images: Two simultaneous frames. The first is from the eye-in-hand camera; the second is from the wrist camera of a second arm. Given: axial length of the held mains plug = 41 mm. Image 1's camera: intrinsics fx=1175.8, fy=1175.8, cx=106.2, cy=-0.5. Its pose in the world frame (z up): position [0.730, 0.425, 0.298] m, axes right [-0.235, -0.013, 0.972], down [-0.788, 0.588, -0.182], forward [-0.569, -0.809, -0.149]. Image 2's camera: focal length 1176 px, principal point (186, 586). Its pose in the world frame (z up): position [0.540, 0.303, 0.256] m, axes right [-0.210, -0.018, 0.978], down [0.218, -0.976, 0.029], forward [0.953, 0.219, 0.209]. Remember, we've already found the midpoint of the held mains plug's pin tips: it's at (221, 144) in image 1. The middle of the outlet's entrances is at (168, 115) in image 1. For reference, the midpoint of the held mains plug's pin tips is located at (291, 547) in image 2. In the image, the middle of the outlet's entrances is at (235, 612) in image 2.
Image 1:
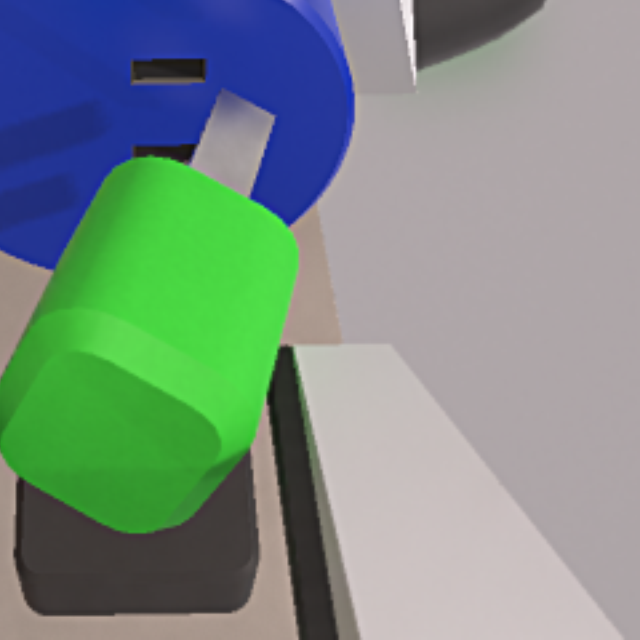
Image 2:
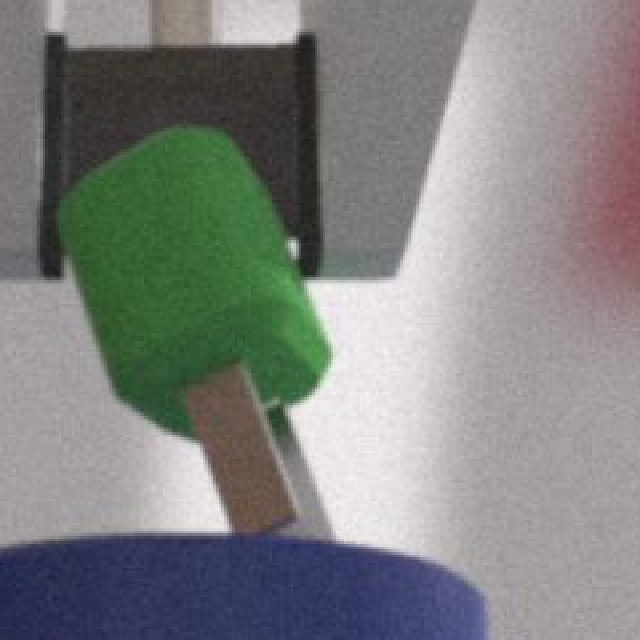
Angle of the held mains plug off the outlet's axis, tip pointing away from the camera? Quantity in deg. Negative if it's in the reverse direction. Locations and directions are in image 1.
7

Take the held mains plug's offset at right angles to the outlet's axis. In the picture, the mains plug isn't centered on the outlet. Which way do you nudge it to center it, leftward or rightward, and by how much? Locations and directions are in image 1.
Leftward, 5.5 mm

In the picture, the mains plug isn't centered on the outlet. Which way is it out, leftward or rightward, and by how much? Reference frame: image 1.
Rightward, 5.5 mm

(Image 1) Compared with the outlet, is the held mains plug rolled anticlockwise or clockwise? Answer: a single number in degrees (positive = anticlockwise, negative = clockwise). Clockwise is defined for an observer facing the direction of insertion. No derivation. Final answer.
-23

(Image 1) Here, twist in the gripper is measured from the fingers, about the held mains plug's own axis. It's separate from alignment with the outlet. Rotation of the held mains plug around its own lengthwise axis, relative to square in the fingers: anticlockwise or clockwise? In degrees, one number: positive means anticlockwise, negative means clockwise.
-24

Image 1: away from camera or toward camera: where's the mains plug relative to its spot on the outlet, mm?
toward camera, 0.9 mm

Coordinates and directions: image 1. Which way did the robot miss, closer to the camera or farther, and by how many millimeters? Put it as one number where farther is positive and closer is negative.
-0.9 mm

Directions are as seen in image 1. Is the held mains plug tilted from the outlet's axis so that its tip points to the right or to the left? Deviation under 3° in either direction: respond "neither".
right

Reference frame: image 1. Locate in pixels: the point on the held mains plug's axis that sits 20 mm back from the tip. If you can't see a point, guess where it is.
(172, 270)

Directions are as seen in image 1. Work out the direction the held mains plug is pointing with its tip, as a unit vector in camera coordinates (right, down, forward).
[0.31, -0.49, 0.81]

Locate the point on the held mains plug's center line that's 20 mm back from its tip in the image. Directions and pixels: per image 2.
(224, 366)

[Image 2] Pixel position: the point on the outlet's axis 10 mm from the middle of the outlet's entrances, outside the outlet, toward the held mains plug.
(234, 508)

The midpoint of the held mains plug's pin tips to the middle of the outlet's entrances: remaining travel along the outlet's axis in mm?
6.6 mm

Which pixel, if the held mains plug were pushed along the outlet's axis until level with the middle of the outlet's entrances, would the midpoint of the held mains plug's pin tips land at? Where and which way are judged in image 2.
(293, 615)

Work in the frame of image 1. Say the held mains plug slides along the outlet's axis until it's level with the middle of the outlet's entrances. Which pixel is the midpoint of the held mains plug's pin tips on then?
(216, 104)

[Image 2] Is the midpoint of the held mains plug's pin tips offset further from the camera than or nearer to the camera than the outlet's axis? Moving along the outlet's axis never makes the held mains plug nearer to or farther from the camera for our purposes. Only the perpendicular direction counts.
further

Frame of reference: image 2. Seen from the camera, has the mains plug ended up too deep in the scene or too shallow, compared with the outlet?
Too deep

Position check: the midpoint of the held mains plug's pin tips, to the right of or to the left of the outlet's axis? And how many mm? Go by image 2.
right, 5.3 mm

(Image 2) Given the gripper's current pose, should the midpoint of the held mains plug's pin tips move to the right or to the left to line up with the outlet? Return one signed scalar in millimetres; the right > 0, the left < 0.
-5.3
